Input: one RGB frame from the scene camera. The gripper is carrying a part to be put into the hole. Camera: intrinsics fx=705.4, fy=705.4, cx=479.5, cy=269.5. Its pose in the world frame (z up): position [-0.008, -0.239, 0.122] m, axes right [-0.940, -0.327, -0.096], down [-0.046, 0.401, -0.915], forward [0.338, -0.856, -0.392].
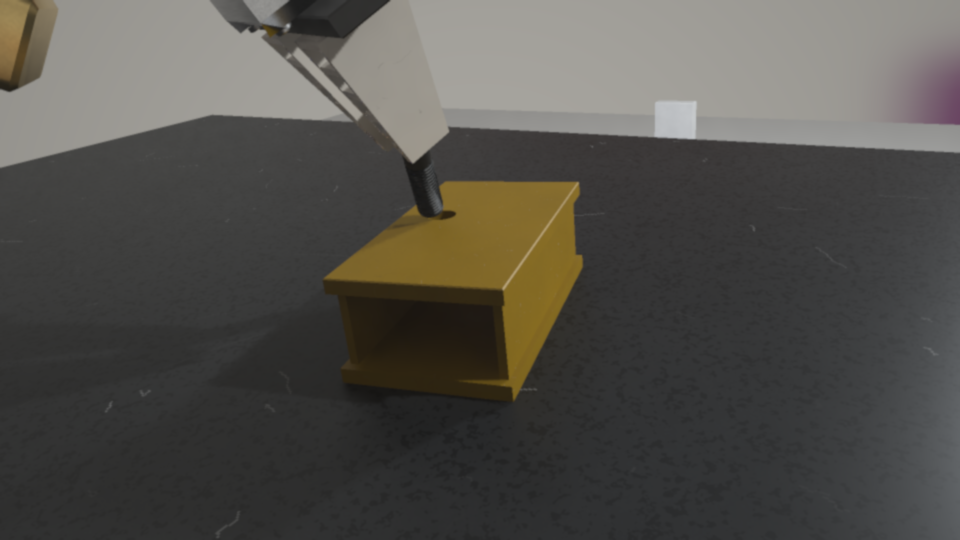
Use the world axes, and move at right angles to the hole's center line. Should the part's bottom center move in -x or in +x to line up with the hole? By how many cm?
0.3 cm -x

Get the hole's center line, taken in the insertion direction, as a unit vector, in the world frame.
[0.00, 0.00, -1.00]

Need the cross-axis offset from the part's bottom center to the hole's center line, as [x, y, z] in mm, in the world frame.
[-2.7, -3.0, 0.0]

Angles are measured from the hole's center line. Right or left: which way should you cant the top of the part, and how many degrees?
Right, 4 degrees

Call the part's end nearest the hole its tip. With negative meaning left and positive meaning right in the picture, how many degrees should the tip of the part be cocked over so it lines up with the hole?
-4°

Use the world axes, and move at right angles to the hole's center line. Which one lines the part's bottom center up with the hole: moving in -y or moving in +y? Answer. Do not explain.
-y

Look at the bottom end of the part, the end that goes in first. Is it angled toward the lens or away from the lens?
away

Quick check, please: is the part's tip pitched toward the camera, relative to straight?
No

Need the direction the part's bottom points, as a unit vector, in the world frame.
[0.17, -0.55, -0.82]
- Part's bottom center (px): [430, 207]
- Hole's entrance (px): [441, 215]
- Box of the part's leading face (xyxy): [418, 197, 443, 218]
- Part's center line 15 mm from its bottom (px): [424, 182]
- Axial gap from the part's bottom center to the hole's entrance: 0.4 cm
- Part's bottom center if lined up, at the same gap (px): [440, 205]
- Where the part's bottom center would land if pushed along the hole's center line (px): [432, 217]
